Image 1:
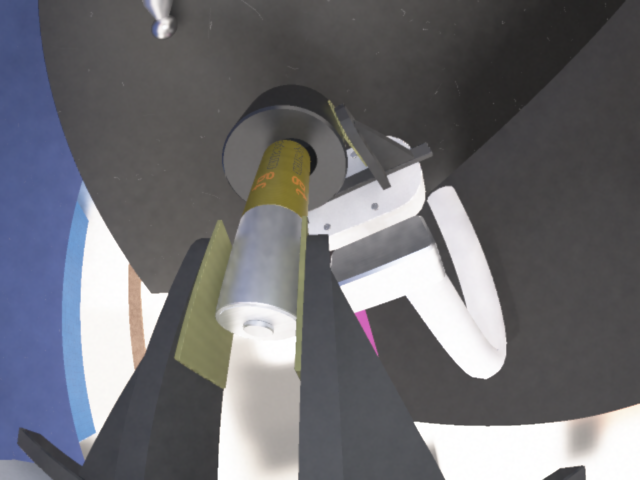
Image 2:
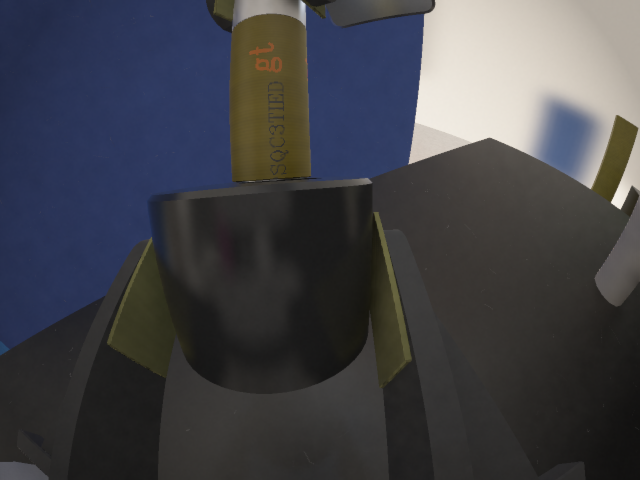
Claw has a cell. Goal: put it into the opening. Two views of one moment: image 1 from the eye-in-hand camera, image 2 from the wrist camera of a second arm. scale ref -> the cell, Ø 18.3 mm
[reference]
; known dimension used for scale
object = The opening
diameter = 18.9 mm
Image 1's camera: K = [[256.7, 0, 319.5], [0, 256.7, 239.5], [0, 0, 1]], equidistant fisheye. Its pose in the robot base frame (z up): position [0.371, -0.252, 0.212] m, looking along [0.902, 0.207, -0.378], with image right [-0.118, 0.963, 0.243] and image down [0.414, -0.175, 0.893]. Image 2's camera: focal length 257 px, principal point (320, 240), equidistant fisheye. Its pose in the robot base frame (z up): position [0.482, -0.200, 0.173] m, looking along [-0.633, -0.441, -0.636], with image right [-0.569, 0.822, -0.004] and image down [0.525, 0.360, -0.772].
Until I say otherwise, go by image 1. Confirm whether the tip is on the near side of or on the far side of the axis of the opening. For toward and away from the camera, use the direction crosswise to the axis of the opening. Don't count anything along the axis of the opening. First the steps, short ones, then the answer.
Image 1: tip at (286, 161), opening at (292, 160)
Image 2: tip at (271, 179), opening at (280, 180)
Let g be the gap along the axis, d the offset away from image 1's camera, and s the offset to the right in image 1
s ≈ -2.3 mm
In image 1 it looks 0.6 mm out along the axis: 0.49 g + 0.87 d + 0.02 s = 0.6
In image 2 it looks 0.2 mm out along the axis: 1.0 g - 0.01 d - 0.02 s = 0.2
Solving: g = 0.2 mm, d = 0.7 mm
=> Far side
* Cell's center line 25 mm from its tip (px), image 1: (278, 201)
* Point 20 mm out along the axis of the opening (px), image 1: (287, 191)
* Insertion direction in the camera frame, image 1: [-0.01, -0.72, 0.69]
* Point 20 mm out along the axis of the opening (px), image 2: (277, 95)
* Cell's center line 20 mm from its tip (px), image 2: (268, 96)
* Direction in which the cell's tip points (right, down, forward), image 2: [0.04, 0.97, 0.26]
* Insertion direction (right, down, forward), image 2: [0.04, 0.97, 0.26]
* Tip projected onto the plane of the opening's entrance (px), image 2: (271, 180)
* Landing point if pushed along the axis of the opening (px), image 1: (286, 161)
